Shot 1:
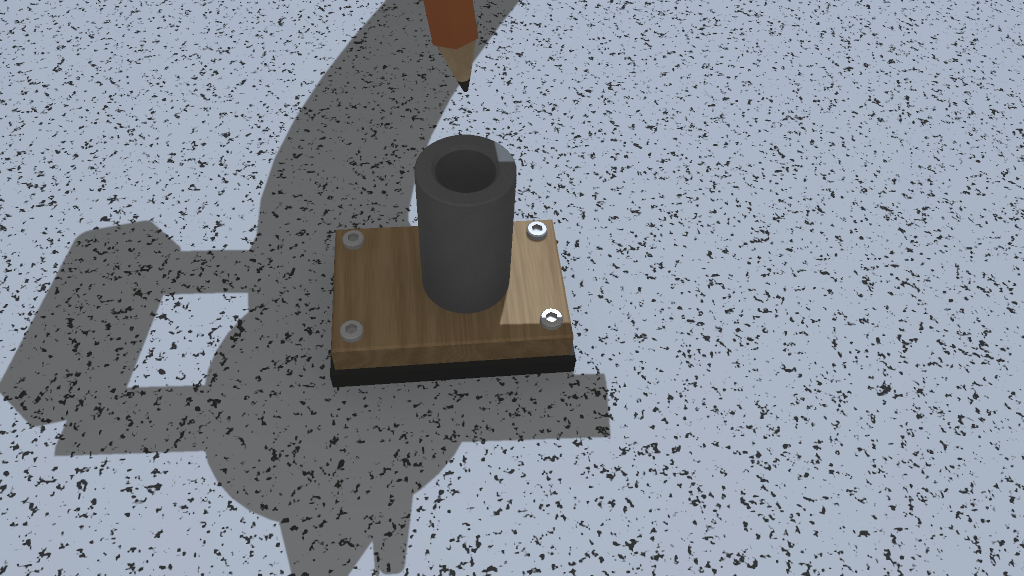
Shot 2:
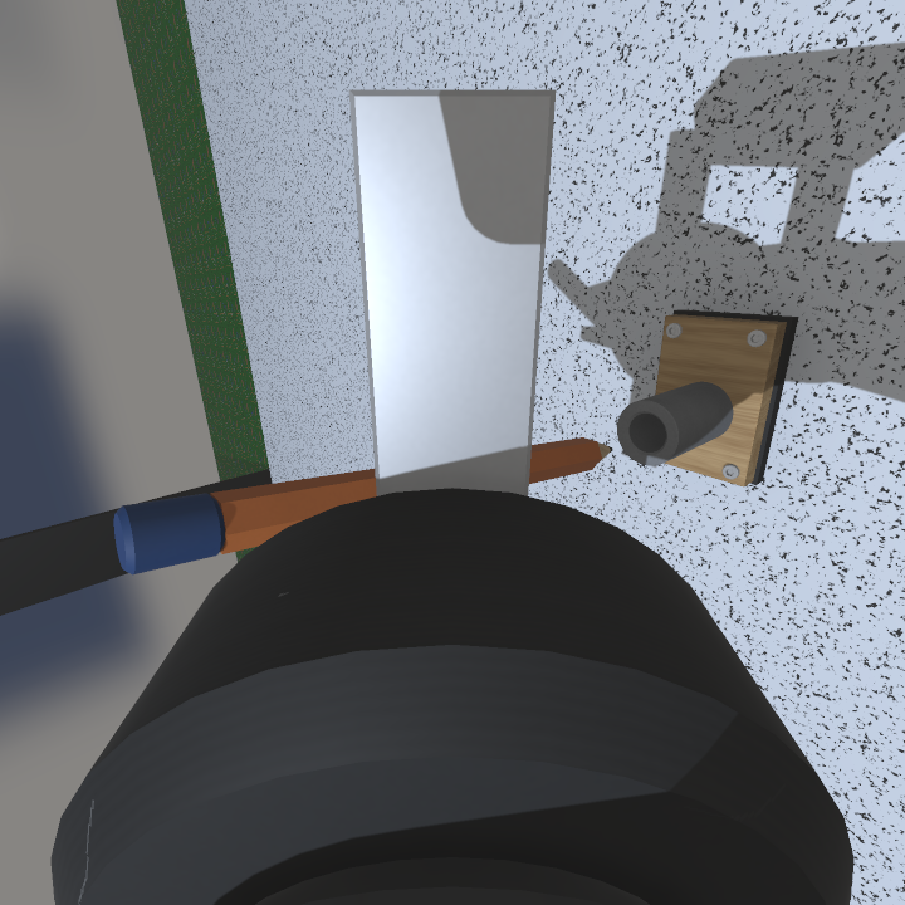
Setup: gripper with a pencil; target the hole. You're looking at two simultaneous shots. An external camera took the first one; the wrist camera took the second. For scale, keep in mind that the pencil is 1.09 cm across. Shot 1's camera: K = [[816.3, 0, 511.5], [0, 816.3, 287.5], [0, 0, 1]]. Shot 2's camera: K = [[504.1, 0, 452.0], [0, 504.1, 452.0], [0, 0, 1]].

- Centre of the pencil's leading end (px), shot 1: (465, 90)
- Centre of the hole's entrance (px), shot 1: (465, 168)
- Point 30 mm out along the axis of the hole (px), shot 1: (465, 65)
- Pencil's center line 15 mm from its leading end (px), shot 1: (454, 31)
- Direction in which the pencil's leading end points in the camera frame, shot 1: [0.11, 0.62, 0.77]
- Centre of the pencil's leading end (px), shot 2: (611, 449)
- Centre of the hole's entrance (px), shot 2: (645, 433)
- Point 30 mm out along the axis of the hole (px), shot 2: (596, 453)
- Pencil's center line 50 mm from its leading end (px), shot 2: (514, 467)
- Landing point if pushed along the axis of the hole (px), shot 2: (647, 434)
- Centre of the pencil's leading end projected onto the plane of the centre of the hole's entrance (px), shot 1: (465, 165)
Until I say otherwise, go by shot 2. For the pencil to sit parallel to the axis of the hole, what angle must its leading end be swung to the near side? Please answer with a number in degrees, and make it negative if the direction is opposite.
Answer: 7
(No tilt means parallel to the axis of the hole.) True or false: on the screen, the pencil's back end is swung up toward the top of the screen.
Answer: True
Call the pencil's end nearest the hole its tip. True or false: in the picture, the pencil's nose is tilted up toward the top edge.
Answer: False
